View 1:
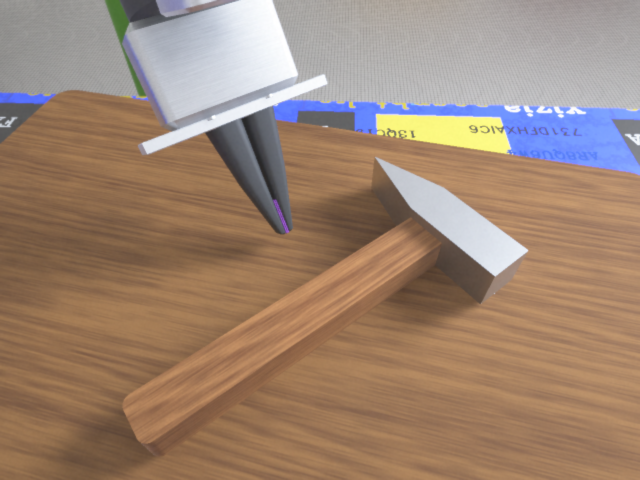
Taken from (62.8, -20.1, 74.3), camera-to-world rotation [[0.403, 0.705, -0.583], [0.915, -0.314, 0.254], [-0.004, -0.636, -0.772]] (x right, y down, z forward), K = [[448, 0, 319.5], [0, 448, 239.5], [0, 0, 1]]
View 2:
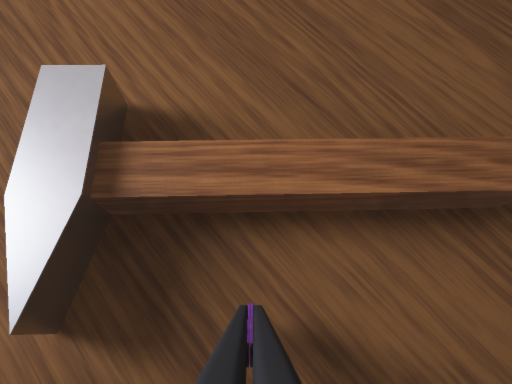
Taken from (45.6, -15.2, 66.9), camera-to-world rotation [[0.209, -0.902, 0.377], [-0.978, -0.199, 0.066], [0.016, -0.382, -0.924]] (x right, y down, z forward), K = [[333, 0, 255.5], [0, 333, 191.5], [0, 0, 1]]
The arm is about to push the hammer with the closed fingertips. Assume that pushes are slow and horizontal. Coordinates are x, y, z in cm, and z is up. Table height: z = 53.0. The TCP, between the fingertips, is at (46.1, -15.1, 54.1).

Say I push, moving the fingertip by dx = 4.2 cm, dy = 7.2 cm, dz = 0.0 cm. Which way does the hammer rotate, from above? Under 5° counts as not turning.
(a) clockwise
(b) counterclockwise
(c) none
b
